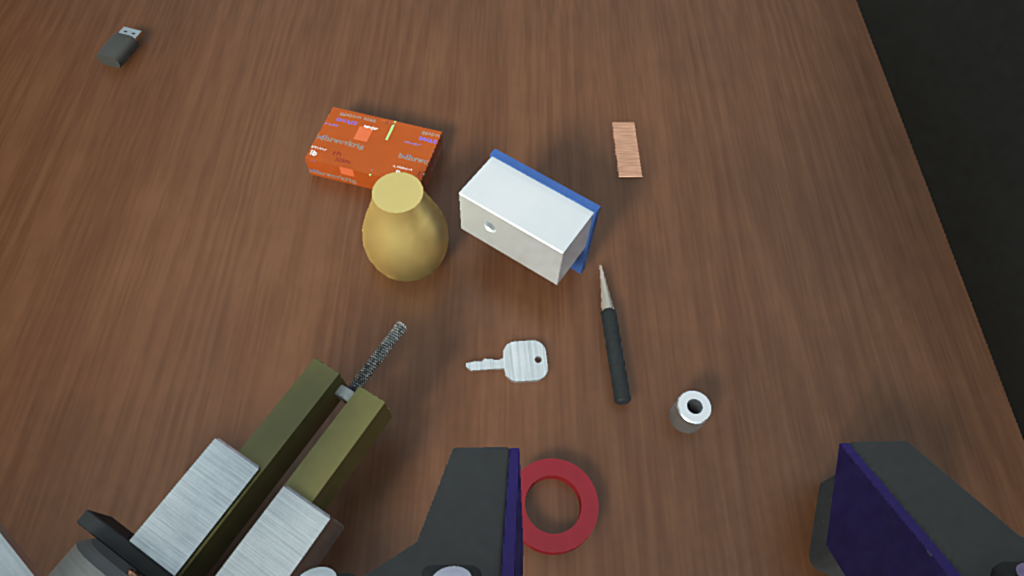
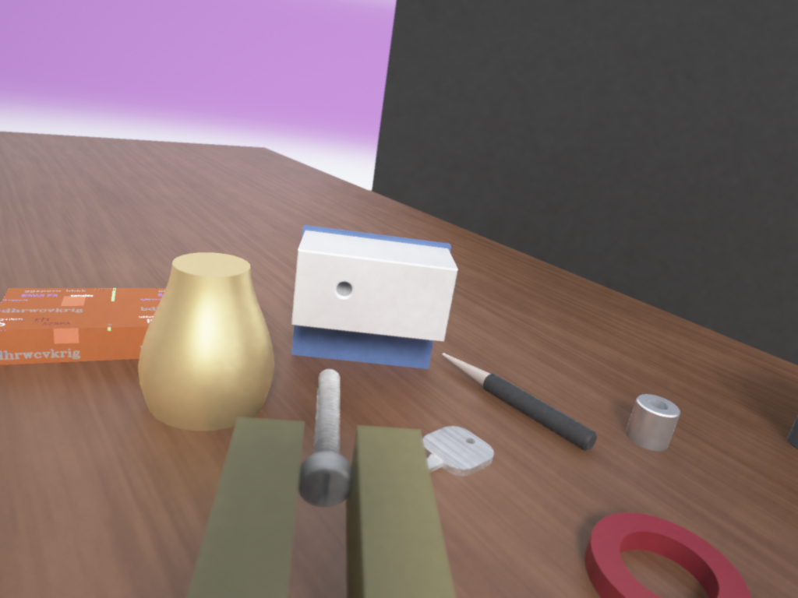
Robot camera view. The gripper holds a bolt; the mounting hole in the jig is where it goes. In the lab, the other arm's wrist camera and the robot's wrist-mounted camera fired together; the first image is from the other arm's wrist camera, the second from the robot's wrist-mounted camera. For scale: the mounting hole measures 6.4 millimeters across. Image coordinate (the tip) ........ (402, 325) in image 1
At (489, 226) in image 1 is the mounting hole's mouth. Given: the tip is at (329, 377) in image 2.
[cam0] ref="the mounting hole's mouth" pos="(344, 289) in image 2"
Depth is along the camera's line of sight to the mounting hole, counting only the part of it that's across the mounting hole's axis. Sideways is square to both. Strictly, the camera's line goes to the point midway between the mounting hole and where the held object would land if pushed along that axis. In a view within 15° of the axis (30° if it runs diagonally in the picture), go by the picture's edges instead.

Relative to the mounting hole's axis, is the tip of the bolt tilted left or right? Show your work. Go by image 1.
Tip at (402, 325)
30 mm back along its center line: (364, 375)
If it were straight, that would be at (361, 373)
The difference has a component of 3.4 px right
At about 2.18 px/mm, that's 3.4 / 2.18 = 1.6 mm
Its back end leans asin(1.6 / 30) = 3° that way, so its tip points left
So: Left
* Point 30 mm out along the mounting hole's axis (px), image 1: (455, 266)
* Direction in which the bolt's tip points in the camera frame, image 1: [0.52, -0.75, 0.40]
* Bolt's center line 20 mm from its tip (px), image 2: (327, 419)
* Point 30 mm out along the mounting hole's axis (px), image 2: (341, 319)
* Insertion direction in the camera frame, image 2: [-0.06, -0.36, 0.93]
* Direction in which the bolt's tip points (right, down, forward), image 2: [-0.09, -0.40, 0.91]
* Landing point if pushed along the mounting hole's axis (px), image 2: (339, 290)
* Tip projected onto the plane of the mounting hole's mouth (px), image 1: (486, 225)
